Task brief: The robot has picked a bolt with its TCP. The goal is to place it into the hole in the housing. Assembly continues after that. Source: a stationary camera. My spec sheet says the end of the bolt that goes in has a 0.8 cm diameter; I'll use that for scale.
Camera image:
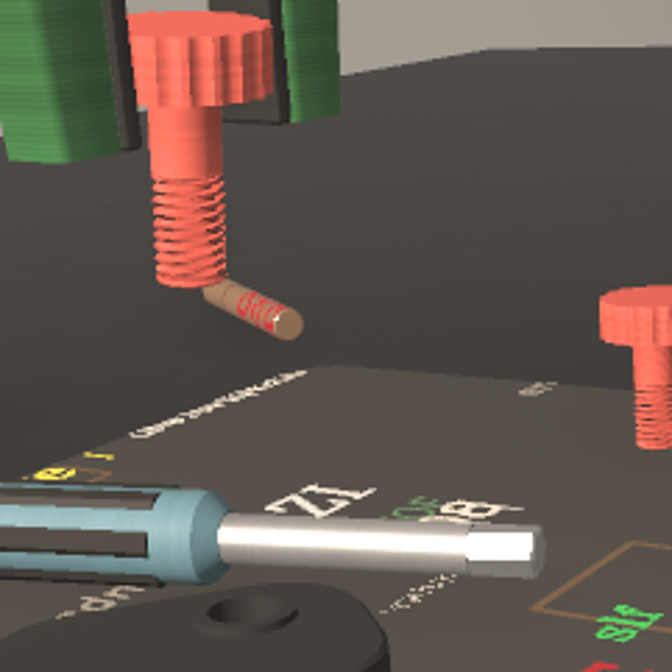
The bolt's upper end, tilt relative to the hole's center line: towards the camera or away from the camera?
towards
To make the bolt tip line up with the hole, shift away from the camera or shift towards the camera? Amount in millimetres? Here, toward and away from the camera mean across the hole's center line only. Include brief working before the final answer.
Lower end at (191, 279), hole at (245, 609)
Gap along the axis ≈ 38.8 mm
Pushed straight in, it lands at (228, 605)
Its miss has a component of 5.6 px away from the camera
Scale that way ≈ 2.95 px/mm
Offset = 5.6 / 2.95 = 1.9 mm
=> 1.9 mm towards
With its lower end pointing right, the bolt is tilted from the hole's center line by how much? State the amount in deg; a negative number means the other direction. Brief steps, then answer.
Lower end at (191, 279)
20 mm back along its center line: (183, 97)
If it were straight, that would be at (171, 95)
The difference has a component of 12.5 px right
At about 9.4 px/mm, that's 12.5 / 9.4 = 1.3 mm
Its upper end leans asin(1.3 / 20) = 4° that way, so its lower end points left
=> -4
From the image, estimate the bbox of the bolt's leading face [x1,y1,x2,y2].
[157, 269, 226, 288]
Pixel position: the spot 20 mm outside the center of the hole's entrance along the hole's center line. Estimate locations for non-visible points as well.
(226, 444)
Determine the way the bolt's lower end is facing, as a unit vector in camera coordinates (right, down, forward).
[-0.01, 0.92, 0.40]
